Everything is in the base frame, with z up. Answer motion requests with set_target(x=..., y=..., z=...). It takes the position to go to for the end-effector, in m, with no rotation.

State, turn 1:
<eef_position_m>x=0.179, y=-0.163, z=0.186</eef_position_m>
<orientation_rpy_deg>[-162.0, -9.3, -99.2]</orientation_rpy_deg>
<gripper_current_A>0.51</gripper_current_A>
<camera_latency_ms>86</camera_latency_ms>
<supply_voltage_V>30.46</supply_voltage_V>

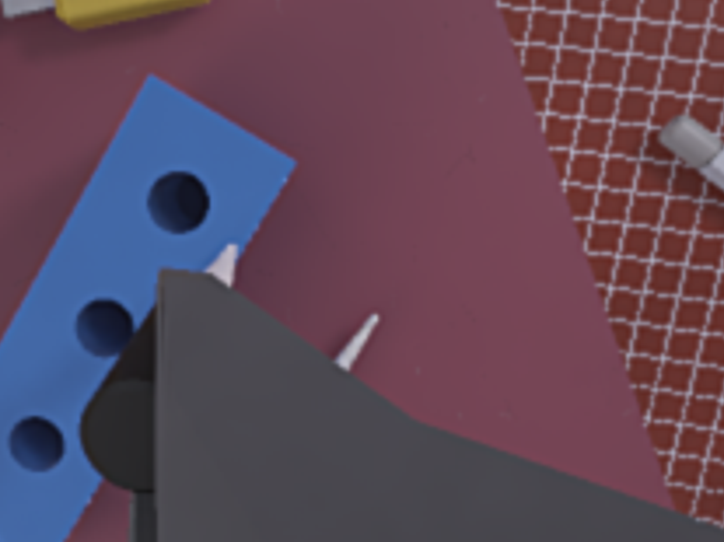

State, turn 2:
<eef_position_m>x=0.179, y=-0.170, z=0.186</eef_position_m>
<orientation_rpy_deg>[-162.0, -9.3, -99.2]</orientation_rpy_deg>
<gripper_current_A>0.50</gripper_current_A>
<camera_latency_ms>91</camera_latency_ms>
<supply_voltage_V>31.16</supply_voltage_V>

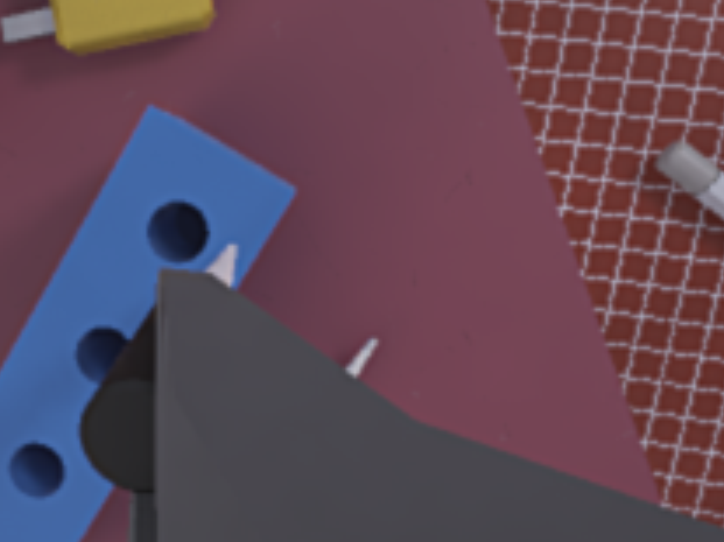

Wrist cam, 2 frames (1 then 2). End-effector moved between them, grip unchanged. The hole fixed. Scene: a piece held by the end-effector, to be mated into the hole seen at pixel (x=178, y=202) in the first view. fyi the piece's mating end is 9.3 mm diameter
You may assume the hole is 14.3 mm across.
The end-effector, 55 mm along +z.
set_target(x=0.179, y=-0.170, z=0.241)
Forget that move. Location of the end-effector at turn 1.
x=0.179, y=-0.163, z=0.186
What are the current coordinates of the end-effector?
x=0.179, y=-0.170, z=0.186
